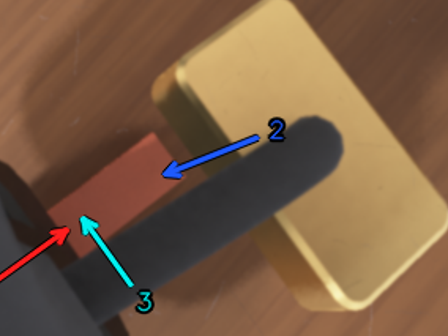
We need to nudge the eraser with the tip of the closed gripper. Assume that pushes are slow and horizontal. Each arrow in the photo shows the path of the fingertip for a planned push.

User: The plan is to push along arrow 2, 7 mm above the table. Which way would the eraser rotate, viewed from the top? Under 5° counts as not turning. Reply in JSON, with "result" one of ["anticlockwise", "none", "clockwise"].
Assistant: {"result": "none"}
